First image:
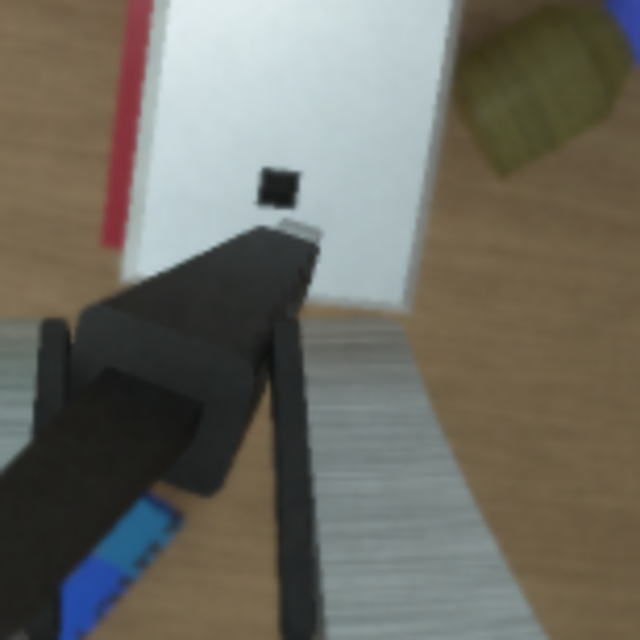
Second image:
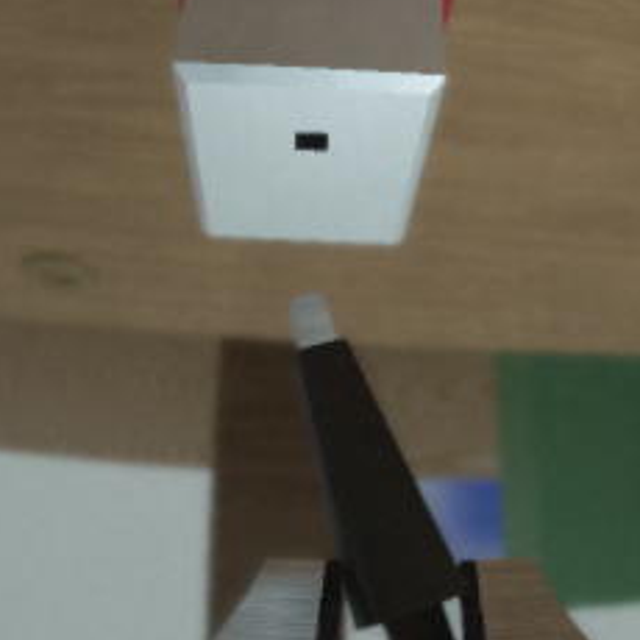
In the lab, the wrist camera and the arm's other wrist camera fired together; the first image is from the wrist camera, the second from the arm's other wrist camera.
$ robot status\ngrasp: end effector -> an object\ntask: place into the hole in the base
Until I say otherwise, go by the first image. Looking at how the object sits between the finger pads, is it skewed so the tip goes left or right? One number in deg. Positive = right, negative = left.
19
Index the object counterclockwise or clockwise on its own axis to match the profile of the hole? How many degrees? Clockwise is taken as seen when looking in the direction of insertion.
Can't tell exactly from this view: somewhere between 12° clockwise and 17° counterclockwise. I'd look again from closer, or from another side.
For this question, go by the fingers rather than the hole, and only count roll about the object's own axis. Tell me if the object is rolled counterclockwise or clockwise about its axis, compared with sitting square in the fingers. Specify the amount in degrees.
Unclear from this view: probably between 36° clockwise and 7° clockwise. A closer look or another angle would help.
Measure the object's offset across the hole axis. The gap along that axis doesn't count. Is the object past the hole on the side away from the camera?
No
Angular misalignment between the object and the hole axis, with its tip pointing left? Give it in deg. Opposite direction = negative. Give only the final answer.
-17
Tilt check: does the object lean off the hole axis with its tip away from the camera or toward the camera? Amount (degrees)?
7° away
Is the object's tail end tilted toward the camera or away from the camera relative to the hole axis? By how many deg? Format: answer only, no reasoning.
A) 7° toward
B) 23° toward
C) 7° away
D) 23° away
A
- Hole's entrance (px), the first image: (278, 188)
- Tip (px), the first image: (298, 242)
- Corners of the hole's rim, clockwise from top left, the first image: (261, 167), (301, 171), (295, 210), (255, 205)
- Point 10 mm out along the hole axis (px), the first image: (285, 217)
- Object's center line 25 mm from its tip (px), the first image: (209, 339)
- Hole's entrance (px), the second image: (311, 141)
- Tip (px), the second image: (304, 302)
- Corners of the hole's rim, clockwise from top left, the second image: (295, 131), (329, 133), (327, 151), (295, 150)
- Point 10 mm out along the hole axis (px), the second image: (308, 211)
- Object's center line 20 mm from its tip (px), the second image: (359, 467)
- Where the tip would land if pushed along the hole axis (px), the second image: (311, 146)
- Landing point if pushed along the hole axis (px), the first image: (280, 178)
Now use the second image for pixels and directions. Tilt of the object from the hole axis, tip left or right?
Left
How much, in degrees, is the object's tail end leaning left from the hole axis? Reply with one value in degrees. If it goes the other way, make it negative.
-19
